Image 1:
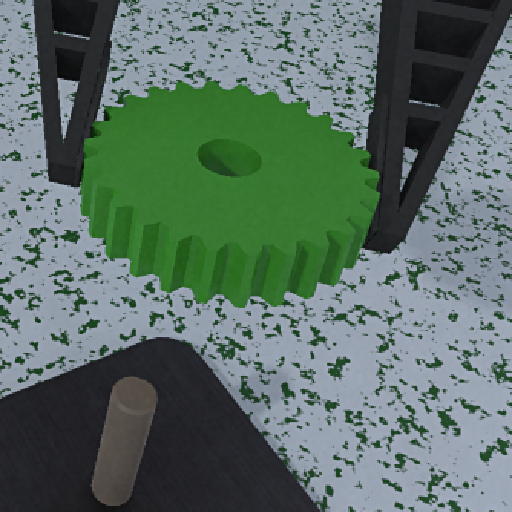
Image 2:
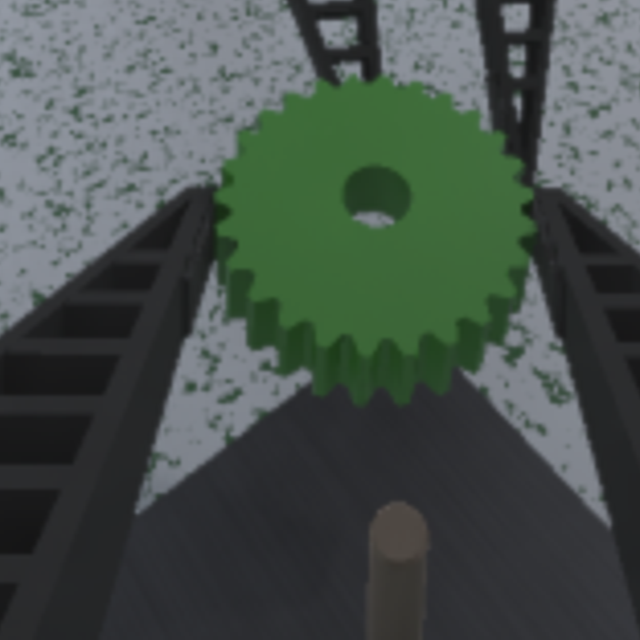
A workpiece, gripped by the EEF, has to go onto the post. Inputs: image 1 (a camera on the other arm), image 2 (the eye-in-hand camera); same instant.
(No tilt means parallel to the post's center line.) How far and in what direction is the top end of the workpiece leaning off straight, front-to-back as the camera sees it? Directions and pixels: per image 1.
5° away from the camera
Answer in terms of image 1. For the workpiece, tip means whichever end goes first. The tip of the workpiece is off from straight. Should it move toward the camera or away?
away
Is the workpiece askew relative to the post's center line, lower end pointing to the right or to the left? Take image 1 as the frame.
Right
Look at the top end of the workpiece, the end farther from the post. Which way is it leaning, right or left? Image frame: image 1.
Left
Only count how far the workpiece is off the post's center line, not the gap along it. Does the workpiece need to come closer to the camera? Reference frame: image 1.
No.
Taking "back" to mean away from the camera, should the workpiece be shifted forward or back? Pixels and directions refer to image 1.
back
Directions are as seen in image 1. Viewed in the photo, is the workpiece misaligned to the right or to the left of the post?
Right
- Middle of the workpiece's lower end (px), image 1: [219, 207]
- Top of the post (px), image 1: [135, 393]
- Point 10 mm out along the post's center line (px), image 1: [142, 366]
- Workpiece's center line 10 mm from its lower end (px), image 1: [228, 159]
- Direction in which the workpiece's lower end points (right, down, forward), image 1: [-0.03, 0.79, 0.61]
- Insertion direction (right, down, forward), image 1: [-0.06, 0.73, 0.68]
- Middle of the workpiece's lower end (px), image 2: [371, 242]
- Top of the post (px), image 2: [399, 532]
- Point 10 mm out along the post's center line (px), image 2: [400, 493]
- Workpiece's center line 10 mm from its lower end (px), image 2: [376, 196]
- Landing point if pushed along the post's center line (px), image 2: [365, 509]
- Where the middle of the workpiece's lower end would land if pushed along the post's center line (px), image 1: [159, 413]
